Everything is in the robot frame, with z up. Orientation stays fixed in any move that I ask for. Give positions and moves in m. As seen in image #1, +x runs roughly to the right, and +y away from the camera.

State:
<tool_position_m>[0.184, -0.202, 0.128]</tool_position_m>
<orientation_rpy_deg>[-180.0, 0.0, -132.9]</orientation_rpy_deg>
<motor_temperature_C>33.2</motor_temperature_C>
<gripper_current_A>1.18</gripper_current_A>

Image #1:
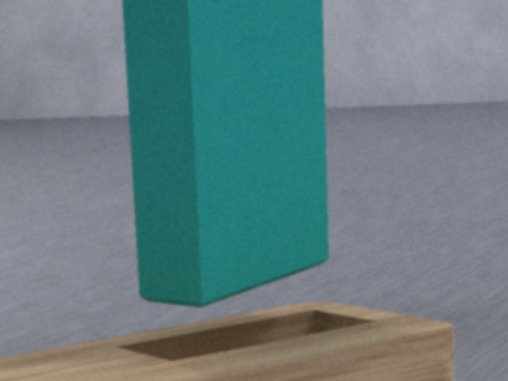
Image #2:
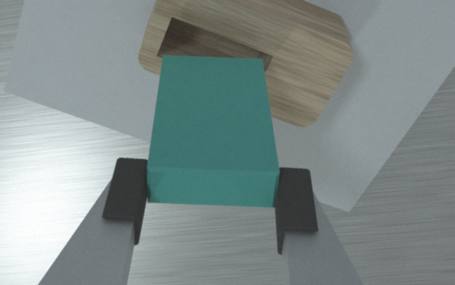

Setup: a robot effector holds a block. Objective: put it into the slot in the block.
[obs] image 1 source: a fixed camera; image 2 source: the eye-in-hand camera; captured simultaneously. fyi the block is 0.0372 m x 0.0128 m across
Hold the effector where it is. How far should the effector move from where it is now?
[0.000, 0.000, 0.000]

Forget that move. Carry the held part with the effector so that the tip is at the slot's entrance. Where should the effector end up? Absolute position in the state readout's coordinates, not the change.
[0.185, -0.204, 0.119]
